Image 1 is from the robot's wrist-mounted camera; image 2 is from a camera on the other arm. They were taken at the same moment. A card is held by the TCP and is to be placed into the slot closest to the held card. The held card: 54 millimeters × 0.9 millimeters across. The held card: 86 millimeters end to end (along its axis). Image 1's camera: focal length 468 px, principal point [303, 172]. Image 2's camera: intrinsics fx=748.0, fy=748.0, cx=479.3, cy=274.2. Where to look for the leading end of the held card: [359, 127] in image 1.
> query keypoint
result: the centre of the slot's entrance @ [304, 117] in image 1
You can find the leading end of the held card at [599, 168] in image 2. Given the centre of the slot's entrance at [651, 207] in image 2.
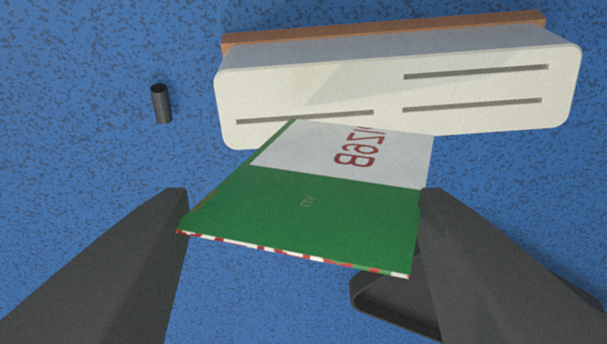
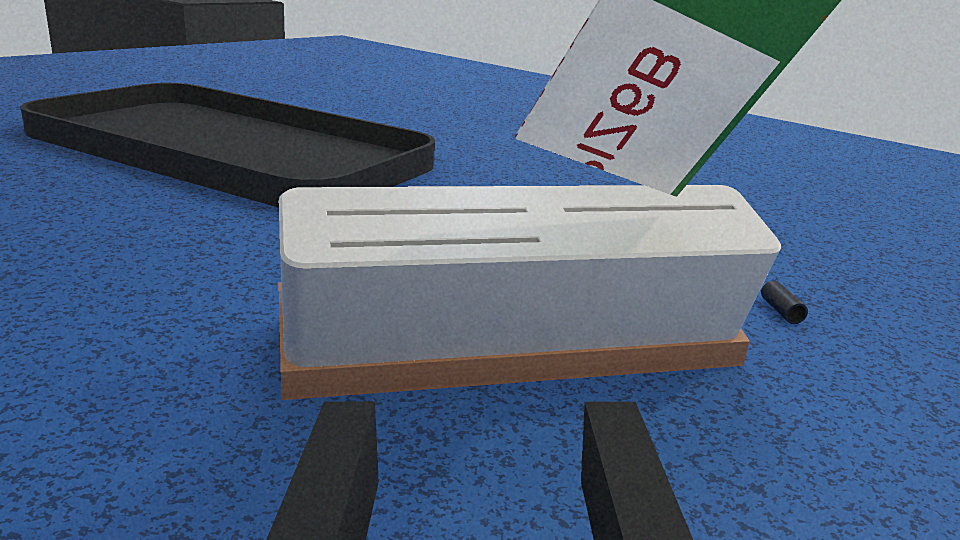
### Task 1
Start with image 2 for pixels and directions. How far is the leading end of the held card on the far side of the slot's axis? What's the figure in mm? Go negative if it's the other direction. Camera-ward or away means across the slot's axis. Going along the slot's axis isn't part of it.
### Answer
-10.4

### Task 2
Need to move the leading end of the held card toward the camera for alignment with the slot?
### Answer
no

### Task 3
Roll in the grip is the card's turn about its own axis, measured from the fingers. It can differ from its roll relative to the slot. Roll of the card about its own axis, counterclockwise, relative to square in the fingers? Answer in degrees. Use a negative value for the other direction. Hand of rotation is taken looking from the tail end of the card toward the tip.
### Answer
-1

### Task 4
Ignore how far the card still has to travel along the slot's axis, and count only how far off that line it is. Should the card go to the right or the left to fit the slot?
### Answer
It should go to the right.

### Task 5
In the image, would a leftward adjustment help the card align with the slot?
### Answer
No

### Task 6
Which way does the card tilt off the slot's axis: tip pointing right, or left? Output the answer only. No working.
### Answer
left

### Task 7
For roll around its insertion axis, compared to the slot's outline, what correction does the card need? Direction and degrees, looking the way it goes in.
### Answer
Counterclockwise 4°
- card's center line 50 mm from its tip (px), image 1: [325, 182]
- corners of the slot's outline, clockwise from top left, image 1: [236, 119], [373, 109], [373, 114], [237, 124]
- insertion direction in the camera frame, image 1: [-0.01, -0.50, 0.87]
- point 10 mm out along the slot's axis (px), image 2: [661, 179]
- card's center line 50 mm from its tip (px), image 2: [714, 11]
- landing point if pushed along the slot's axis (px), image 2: [588, 209]
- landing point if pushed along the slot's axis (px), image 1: [355, 113]
